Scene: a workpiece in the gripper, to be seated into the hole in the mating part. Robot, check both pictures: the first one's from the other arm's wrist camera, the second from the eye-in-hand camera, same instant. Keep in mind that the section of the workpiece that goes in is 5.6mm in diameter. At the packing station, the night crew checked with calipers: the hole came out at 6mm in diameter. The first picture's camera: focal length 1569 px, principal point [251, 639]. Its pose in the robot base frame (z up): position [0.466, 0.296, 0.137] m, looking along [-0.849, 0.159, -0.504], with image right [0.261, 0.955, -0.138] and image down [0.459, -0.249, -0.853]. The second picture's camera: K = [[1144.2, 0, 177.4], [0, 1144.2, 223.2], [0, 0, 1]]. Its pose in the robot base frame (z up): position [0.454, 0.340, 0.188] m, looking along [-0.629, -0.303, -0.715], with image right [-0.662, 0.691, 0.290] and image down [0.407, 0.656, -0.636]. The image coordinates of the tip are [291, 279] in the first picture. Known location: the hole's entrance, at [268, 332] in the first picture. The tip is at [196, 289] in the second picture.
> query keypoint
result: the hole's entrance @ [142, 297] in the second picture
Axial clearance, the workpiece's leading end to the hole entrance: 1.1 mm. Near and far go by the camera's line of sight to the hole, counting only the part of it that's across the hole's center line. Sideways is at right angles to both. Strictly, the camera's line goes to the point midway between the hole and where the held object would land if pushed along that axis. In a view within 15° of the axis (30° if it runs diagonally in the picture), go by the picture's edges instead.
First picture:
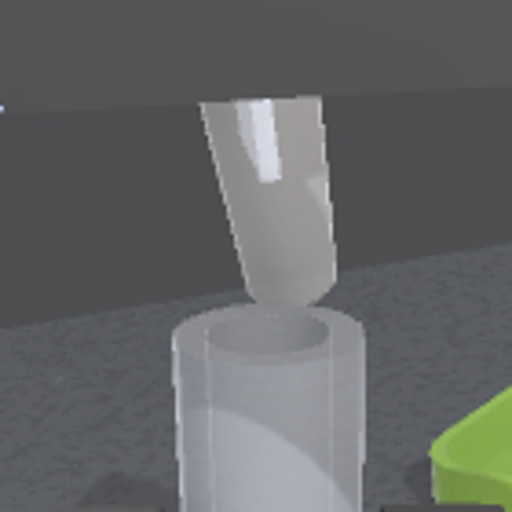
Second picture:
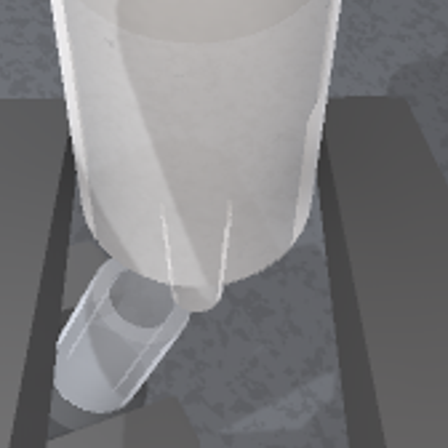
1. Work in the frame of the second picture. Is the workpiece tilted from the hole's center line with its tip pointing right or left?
right
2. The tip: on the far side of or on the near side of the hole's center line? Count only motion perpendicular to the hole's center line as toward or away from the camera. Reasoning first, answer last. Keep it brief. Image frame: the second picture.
The second picture: tip at [196, 289], hole at [142, 297]
The first picture: tip at [291, 279], hole at [268, 332]
Let g be the gap along the axis, d the offset away from the second picture's camera, and s the offset to the right in the second picture
s ≈ 3.5 mm
In the second picture it looks 3.2 mm out along the axis: 0.6 g + 0.8 d - 0.02 s = 3.2
In the first picture it looks 2.6 mm out along the axis: 0.95 g + 0.27 d + 0.17 s = 2.6
Solving: g = 1.2 mm, d = 3.2 mm
Final answer: far side
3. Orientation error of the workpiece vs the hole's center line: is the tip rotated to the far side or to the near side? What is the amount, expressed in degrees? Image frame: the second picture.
13° to the far side
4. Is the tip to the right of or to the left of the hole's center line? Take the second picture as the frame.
right
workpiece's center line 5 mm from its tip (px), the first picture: [276, 193]
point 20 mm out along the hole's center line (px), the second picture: [232, 162]
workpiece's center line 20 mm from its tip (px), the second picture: [196, 153]
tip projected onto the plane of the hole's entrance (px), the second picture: [191, 296]
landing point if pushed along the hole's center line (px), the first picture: [291, 301]
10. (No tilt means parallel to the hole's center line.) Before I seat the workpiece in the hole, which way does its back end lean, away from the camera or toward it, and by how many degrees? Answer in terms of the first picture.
Toward the camera, by 21 degrees.
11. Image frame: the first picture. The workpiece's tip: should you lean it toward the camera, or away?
toward
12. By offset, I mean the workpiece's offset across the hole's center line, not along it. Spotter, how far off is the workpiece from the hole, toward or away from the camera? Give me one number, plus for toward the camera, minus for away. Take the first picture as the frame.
-4.7 mm
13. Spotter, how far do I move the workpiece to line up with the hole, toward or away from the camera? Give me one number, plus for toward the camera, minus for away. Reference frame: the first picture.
+4.7 mm
